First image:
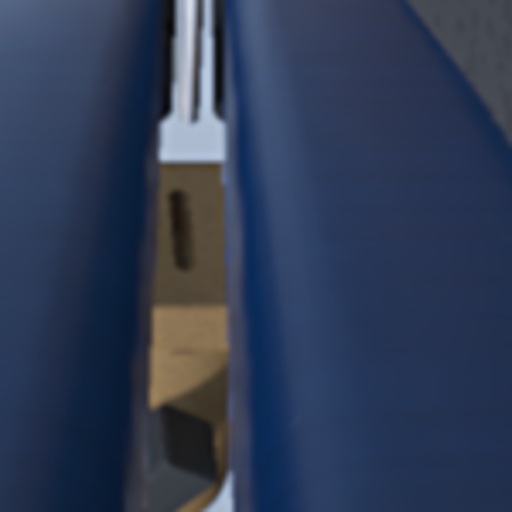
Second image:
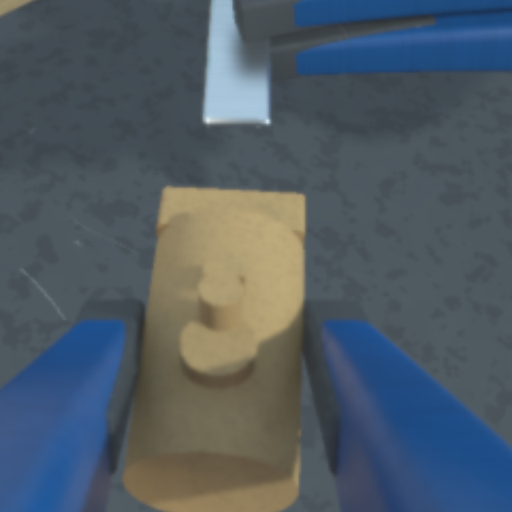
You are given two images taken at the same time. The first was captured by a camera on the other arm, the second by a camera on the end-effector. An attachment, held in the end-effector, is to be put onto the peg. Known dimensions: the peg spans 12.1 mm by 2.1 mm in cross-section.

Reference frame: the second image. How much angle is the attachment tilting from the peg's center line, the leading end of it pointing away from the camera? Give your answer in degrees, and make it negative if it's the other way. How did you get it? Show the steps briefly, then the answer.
If it were straight, the attachment would be seen about 49° from end-on
It's seen about 47° from end-on
Its back end leans 49 - 47 = 2° closer to the camera, so its leading end points farther from the camera
Answer: 2
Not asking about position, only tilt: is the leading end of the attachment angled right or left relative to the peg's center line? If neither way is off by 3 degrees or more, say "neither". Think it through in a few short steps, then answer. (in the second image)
Leading end at (233, 215)
30 mm back along its center line: (220, 371)
If it were straight, that would be at (228, 376)
The difference has a component of 7.9 px left
At about 7.07 px/mm, that's 7.9 / 7.07 = 1.1 mm
Its back end leans asin(1.1 / 30) = 2° that way, so its leading end points right
Answer: neither
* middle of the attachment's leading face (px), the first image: (181, 229)
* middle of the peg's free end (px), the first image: (185, 88)
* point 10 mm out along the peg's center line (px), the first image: (183, 158)
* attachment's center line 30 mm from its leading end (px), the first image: (165, 381)
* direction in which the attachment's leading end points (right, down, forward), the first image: [0.08, -0.78, -0.61]
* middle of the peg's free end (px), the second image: (236, 124)
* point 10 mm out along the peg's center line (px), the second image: (235, 165)
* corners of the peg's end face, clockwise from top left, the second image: (206, 122), (267, 123), (267, 127), (206, 126)
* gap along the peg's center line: 21.3 mm
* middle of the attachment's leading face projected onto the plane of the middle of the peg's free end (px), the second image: (236, 125)
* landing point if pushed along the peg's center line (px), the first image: (186, 87)
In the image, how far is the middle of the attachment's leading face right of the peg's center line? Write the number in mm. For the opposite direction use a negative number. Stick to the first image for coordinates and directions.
0.1
